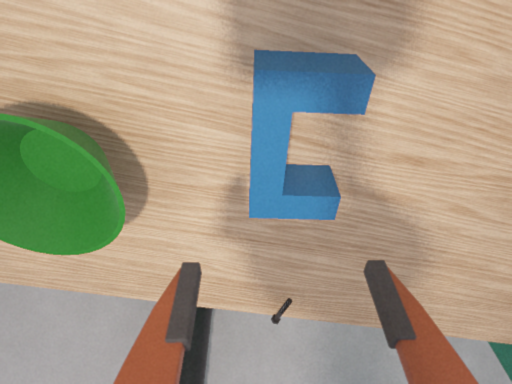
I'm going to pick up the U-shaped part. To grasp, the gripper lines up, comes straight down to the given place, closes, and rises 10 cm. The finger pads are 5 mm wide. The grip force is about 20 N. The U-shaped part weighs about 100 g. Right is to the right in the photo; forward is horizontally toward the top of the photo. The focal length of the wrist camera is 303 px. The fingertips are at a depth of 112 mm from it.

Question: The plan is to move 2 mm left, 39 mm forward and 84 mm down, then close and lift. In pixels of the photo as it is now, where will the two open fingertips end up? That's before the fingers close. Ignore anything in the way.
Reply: (210, 81) and (329, 80)

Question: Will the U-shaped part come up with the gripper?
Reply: No
